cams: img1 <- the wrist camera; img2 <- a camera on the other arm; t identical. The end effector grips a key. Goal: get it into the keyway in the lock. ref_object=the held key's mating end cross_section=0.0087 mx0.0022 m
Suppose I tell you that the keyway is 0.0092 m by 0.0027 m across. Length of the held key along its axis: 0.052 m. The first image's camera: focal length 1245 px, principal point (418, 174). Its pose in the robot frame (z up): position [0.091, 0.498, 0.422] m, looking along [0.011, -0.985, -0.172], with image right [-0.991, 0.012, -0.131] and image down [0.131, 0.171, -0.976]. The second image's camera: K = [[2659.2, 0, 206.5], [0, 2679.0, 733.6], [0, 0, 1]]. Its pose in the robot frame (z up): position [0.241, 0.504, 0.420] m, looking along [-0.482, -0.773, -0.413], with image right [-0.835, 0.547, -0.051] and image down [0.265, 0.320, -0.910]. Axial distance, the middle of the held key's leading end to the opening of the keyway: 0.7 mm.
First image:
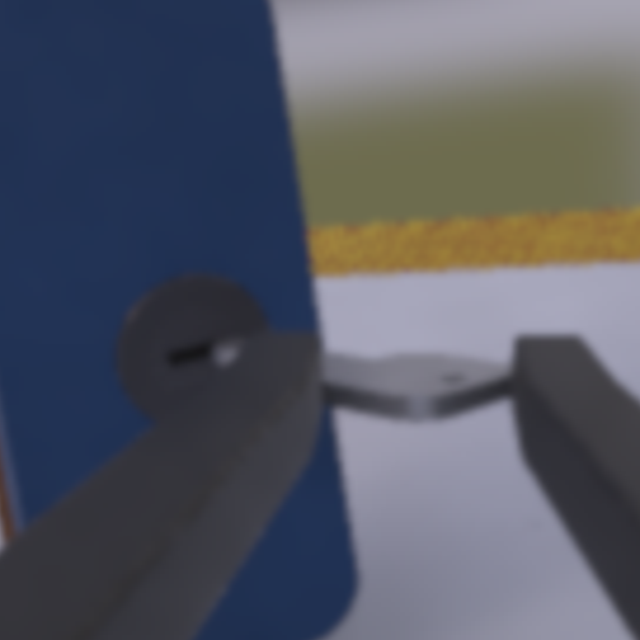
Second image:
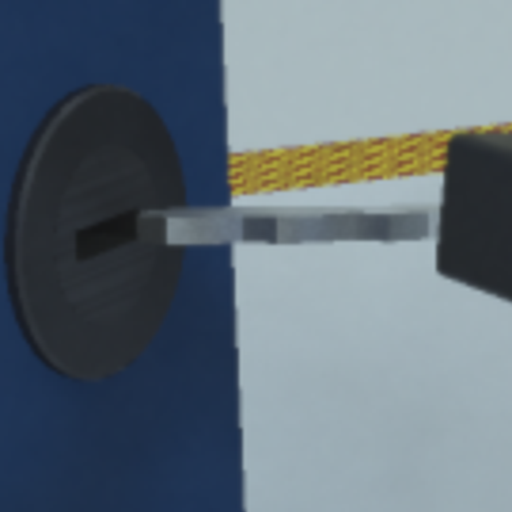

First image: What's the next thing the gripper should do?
Swing the key's tail end 24° left and 3° down in the image, pivoting on its tip. Twist it 8° counterclockwise, as seen from its tail end. Shift the key 3.6 mm left. Then push it straight in.
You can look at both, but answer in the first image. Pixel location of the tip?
(221, 348)
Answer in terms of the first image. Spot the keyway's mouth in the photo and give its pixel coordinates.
(197, 352)
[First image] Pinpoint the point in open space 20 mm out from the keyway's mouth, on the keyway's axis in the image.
(231, 387)
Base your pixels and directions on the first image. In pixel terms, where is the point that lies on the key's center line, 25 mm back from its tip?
(333, 369)
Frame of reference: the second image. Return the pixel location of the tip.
(140, 226)
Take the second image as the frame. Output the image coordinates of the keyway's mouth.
(107, 234)
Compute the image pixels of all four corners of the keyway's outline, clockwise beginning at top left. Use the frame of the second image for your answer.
(74, 231), (138, 206), (140, 238), (76, 263)
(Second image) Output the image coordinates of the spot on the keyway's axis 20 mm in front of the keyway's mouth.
(311, 258)
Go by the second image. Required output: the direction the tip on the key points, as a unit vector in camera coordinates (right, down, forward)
[-0.98, -0.02, 0.17]
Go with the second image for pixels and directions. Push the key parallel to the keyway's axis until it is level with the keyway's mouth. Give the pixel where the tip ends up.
(133, 225)
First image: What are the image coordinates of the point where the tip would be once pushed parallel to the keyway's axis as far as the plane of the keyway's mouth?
(220, 347)
